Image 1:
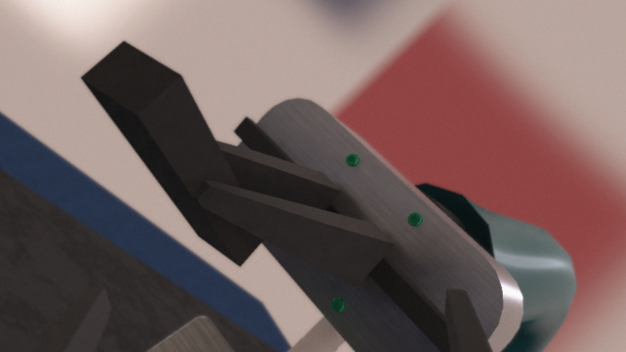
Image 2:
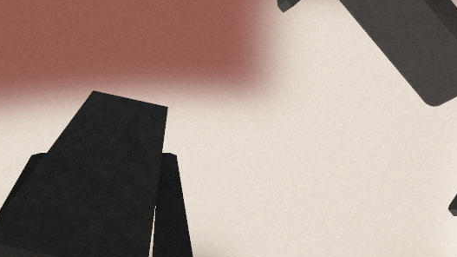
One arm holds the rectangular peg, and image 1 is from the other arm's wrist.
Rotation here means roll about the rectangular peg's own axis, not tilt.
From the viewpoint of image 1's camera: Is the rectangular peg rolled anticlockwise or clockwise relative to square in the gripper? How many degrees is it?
13 degrees anticlockwise

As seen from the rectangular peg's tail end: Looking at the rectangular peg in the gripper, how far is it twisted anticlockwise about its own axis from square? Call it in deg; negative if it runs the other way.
-13

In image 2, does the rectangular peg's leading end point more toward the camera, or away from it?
Away

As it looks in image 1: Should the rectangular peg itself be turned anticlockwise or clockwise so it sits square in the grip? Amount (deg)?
13 degrees clockwise

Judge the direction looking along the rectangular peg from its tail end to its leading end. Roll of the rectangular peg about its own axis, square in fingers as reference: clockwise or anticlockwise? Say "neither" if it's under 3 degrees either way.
Clockwise
